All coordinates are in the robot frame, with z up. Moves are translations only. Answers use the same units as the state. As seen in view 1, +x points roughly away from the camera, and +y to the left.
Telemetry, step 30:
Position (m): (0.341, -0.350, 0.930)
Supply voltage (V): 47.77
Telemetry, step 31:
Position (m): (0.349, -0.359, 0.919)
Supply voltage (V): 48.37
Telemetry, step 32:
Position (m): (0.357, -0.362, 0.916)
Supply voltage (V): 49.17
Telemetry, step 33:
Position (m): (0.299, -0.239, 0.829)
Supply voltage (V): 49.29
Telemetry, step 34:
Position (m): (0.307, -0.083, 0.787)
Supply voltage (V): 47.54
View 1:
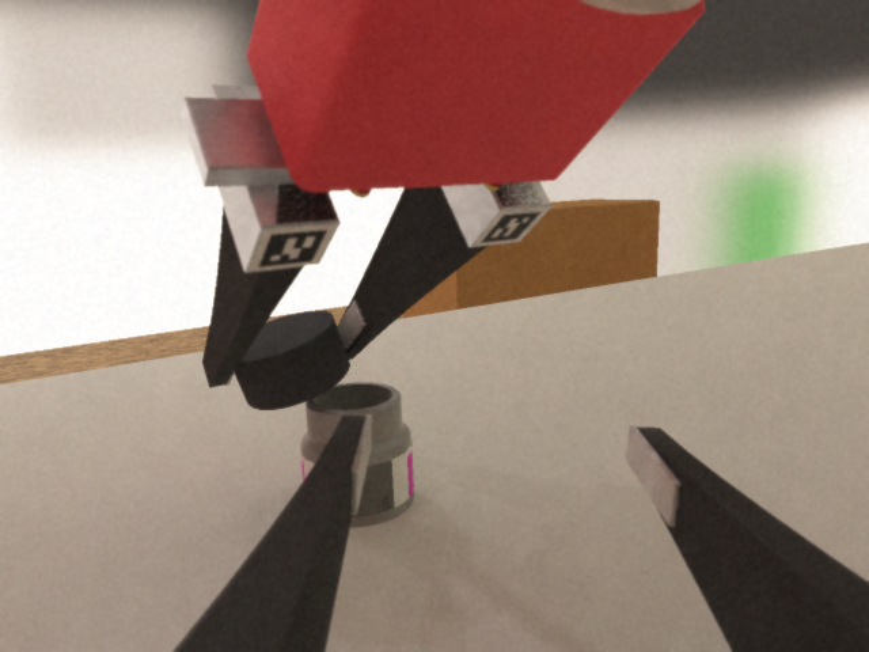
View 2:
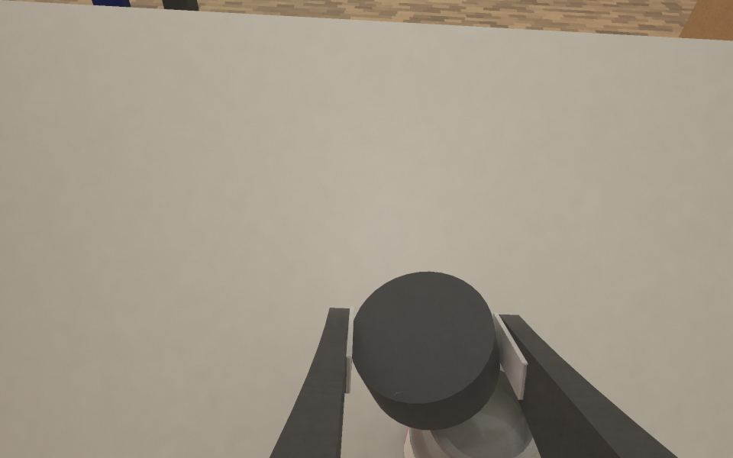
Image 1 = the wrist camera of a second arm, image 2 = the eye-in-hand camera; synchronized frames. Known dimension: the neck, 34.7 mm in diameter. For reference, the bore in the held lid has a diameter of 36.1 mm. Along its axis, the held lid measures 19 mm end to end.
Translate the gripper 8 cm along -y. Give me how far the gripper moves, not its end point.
(0.000, -0.080, 0.000)
